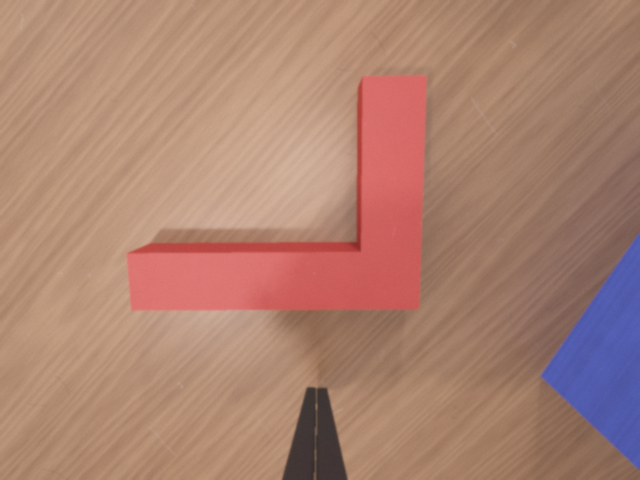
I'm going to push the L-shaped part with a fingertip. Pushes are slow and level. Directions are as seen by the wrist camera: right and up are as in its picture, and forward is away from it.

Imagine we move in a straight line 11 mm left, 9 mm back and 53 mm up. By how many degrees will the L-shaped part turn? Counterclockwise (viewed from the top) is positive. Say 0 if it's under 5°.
-17

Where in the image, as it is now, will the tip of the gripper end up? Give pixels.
(280, 234)

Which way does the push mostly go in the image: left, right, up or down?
up
